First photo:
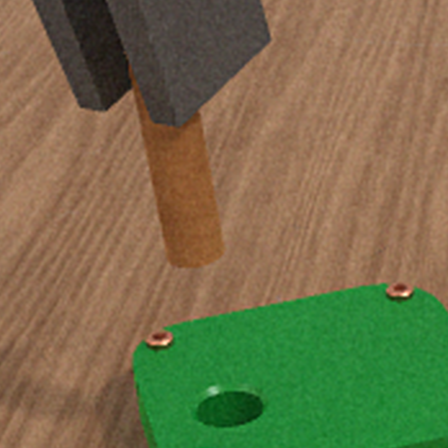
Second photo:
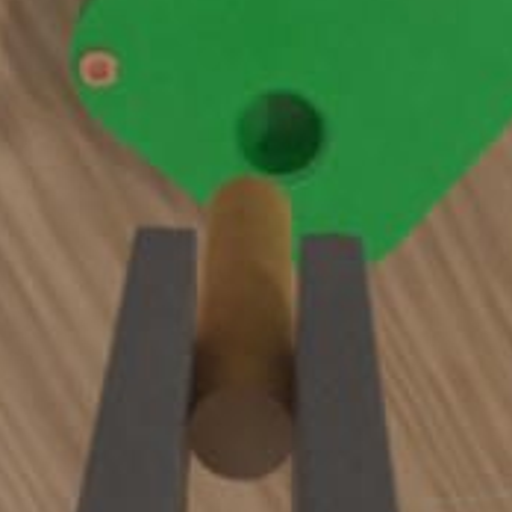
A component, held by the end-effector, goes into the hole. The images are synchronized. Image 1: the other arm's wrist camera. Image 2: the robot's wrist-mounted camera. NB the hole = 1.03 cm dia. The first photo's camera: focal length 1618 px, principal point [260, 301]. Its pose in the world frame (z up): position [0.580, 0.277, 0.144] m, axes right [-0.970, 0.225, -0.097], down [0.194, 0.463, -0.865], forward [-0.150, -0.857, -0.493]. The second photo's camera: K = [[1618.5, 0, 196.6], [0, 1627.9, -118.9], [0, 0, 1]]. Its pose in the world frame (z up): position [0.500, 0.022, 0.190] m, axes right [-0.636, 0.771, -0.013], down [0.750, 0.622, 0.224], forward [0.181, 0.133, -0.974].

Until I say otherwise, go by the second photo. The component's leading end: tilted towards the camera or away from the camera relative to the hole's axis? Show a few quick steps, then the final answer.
If it were straight, the component would be seen about 24° from end-on
It's seen about 27° from end-on
Its rear end leans 27 - 24 = 3° away from the camera, so its leading end points towards the camera
Answer: Towards
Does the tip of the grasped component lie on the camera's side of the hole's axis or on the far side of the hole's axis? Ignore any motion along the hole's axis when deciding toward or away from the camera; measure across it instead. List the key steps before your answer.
The second photo: leading end at [249, 213], hole at [279, 136]
The first photo: leading end at [195, 253], hole at [229, 404]
Let g be the gap along the axis, d the offset away from the second photo's camera, and s the offset to the right in the second photo
s ≈ -3.9 mm
In the second photo it looks 7.4 mm out along the axis: 0.37 g + 0.93 d + 0.02 s = 7.4
In the first photo it looks 22.5 mm out along the axis: 0.84 g - 0.43 d - 0.34 s = 22.5
Solving: g = 24.4 mm, d = -1.7 mm
Answer: Camera's side
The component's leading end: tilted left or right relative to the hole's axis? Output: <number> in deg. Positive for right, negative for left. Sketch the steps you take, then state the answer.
Leading end at [249, 213]
30 mm back along its center line: [243, 375]
If it were straight, that would be at [256, 363]
The difference has a component of 13.6 px left
At about 11.77 px/mm, that's 13.6 / 11.77 = 1.2 mm
Its rear end leans asin(1.2 / 30) = 2° that way, so its leading end points right
Answer: 2
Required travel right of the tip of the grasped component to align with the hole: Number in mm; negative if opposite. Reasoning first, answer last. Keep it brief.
Leading end at [249, 213], hole at [279, 136]
Gap along the axis ≈ 24.4 mm
Pushed straight in, it lands at [245, 125]
Its miss has a component of 33.0 px left
Scale that way ≈ 8.5 px/mm
Offset = 33.0 / 8.5 = 3.9 mm
Answer: 3.9
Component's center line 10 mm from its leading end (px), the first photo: [184, 192]
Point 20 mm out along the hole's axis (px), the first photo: [214, 290]
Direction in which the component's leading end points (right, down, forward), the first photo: [0.15, 0.86, 0.50]
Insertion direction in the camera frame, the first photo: [0.10, 0.86, 0.49]
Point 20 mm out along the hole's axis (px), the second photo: [286, 208]
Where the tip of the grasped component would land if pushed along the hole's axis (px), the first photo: [214, 393]
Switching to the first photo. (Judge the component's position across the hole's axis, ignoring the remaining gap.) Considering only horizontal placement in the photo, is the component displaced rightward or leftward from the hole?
It's displaced leftward.
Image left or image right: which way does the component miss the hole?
Image left
